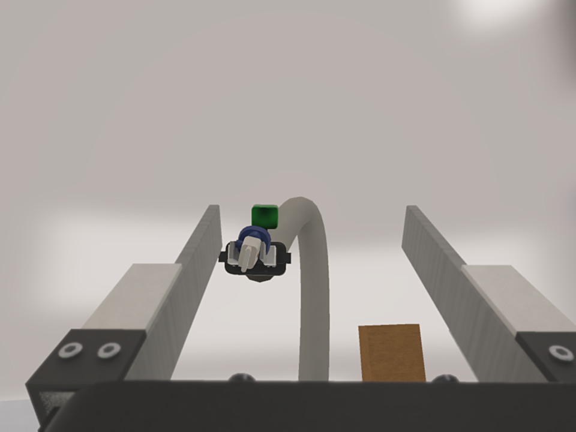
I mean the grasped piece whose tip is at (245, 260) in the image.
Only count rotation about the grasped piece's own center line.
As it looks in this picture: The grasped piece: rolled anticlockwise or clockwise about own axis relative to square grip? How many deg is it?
Clockwise, 12.8 degrees

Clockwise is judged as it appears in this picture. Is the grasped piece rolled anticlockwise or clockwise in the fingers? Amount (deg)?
Clockwise, 12.8 degrees

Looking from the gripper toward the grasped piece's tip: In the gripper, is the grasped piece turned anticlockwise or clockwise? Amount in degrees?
Anticlockwise, 12.8 degrees

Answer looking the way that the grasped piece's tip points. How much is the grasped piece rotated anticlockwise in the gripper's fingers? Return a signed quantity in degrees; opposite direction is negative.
12.8
